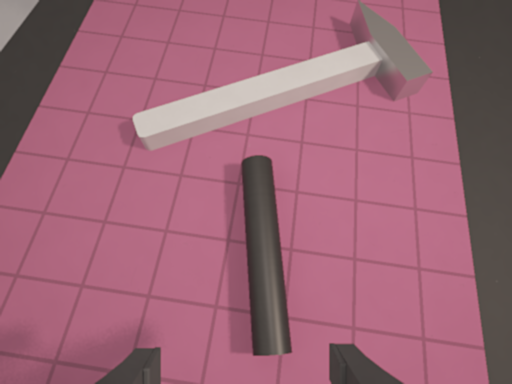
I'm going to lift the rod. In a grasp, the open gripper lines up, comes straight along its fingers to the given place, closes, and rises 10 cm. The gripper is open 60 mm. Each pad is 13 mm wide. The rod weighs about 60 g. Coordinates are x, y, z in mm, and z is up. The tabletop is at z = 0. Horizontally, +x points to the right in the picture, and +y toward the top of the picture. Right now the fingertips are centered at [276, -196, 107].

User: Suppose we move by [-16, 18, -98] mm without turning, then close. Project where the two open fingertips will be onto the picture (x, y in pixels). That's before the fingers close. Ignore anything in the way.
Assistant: [175, 319] and [266, 318]

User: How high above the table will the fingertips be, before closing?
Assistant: 9 mm

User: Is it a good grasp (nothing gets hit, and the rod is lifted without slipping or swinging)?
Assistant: No
